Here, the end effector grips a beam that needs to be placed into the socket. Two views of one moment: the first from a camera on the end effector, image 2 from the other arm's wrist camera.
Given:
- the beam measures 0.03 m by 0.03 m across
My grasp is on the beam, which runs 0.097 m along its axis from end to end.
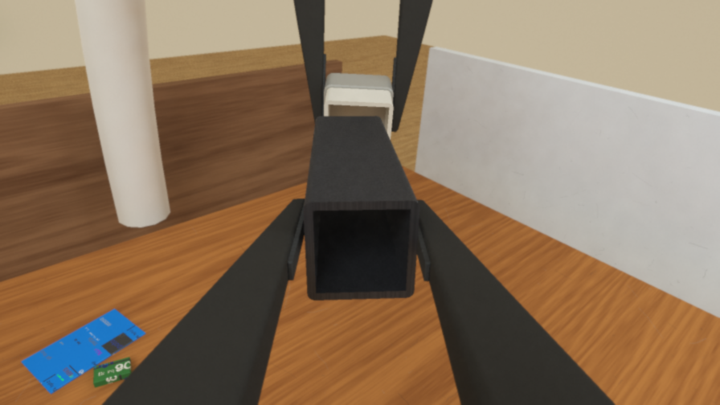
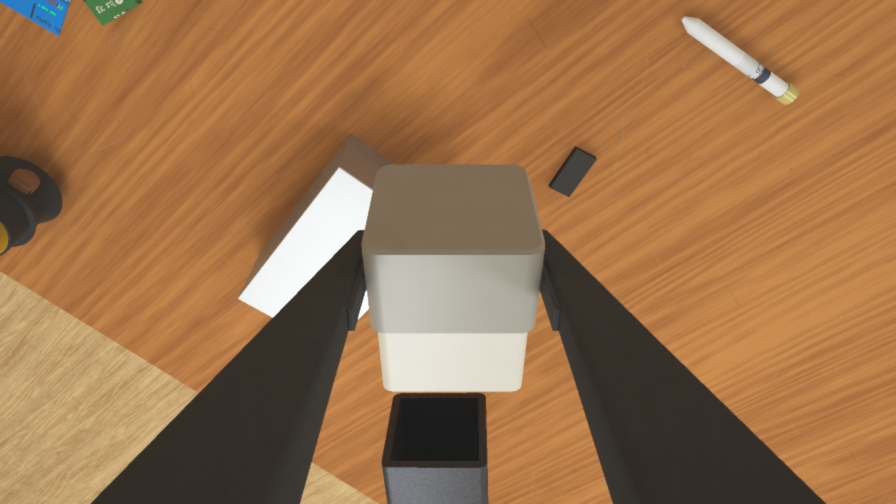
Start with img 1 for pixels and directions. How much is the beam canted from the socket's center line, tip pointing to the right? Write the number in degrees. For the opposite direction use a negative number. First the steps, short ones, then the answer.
Tip at (348, 148)
50 mm back along its center line: (353, 187)
If it were straight, that would be at (346, 205)
The difference has a component of 6.8 px to the right
At about 2.72 px/mm, that's 6.8 / 2.72 = 2.5 mm
Its rear end leans asin(2.5 / 50) = 3° that way, so its tip points to the left
Answer: -3
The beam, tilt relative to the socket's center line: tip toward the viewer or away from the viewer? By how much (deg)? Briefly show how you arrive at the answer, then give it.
Tip at (348, 148)
50 mm back along its center line: (353, 187)
If it were straight, that would be at (346, 205)
The difference has a component of 16.9 px toward the viewer
At about 2.33 px/mm, that's 16.9 / 2.33 = 7.3 mm
Its rear end leans asin(7.3 / 50) = 8° that way, so its tip points away from the viewer
Answer: 8° away
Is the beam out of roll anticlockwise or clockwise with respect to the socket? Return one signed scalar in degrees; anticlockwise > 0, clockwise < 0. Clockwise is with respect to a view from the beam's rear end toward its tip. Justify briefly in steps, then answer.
Across its tip, its midline runs from (316, 148) to (380, 147)
Matched to the socket, that would run from (316, 147) to (380, 148)
So it's rolled about 2° anticlockwise
Answer: 2
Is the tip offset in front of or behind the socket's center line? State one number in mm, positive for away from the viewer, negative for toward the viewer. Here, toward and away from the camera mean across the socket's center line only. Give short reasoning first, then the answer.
Img 1: tip at (348, 148), socket at (357, 134)
Img 2: tip at (436, 427), socket at (452, 340)
Let g be the gap along the axis, d the offset away from img 1's camera, and s the offset to the right in img 1
s ≈ -4.3 mm
In img 1 it looks 6.4 mm out along the axis: 0.39 g + 0.92 d + 0.02 s = 6.4
In img 2 it looks 25.9 mm out along the axis: 0.7 g - 0.71 d + 0.01 s = 25.9
Solving: g = 30.9 mm, d = -6.1 mm
Answer: -6.1
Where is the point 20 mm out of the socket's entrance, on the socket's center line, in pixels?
(357, 150)
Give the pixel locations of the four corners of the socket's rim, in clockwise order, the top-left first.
(328, 104), (389, 107), (384, 161), (327, 159)
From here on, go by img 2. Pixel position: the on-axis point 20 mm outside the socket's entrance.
(451, 388)
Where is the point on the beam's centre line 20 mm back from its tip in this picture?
(440, 473)
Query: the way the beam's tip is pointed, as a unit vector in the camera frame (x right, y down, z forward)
[-0.05, -0.88, -0.47]
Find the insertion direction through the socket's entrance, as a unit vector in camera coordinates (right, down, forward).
[0.00, -0.80, -0.60]
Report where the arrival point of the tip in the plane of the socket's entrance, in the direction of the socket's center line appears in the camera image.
(435, 356)
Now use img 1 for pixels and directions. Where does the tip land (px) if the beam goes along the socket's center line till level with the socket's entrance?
(349, 123)
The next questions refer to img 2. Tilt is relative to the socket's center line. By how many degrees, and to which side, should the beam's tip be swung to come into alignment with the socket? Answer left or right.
3 degrees, right
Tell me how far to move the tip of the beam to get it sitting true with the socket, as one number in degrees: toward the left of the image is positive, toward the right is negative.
-3°
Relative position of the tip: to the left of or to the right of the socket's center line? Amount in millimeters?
4.5 mm left
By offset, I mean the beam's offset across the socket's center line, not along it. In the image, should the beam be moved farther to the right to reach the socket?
Yes
